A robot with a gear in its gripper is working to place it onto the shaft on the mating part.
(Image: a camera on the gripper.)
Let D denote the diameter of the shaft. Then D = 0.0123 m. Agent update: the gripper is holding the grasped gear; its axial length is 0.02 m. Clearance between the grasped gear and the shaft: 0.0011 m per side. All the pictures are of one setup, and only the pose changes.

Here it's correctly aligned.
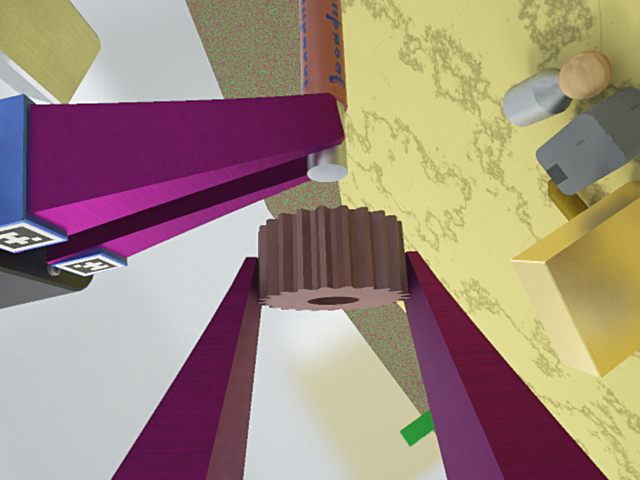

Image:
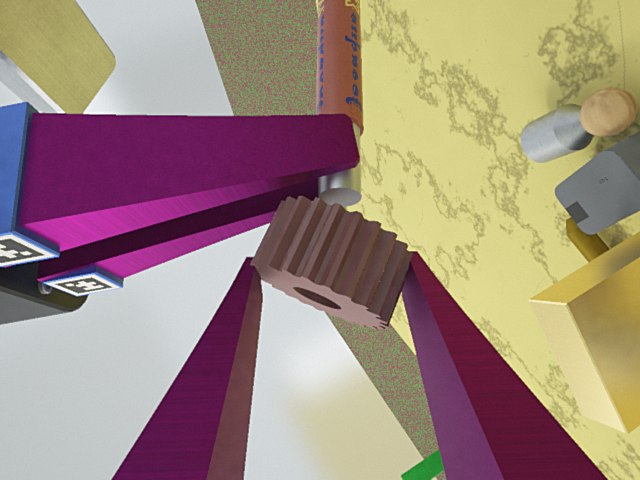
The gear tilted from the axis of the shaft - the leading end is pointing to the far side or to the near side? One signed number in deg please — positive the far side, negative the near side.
-2.0
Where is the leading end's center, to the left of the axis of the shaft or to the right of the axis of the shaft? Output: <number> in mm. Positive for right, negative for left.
+1.3
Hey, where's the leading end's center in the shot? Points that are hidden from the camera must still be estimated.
[344, 234]
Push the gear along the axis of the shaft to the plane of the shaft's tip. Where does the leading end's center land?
[344, 207]
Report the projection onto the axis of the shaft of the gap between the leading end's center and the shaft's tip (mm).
8.9

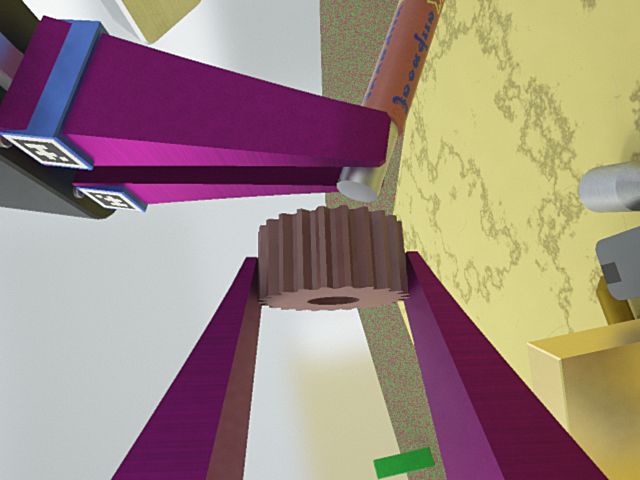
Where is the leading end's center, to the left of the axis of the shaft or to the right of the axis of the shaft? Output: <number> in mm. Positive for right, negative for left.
-3.5
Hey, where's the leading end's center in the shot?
[330, 231]
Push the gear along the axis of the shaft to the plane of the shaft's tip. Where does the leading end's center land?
[343, 192]
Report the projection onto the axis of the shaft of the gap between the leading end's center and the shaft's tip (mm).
12.8

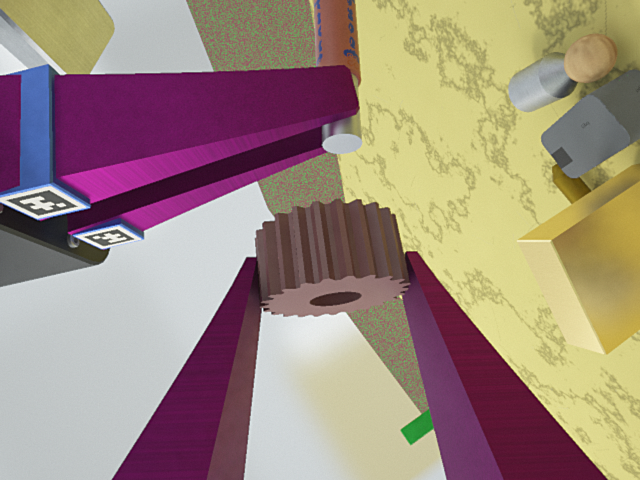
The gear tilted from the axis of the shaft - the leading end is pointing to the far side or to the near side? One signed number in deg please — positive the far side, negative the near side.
+4.7
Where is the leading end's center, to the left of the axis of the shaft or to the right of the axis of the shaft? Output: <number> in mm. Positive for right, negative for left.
-6.2
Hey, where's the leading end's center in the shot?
[326, 232]
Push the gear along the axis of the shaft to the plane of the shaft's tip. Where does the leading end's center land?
[322, 145]
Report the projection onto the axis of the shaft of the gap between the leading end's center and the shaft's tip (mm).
28.2
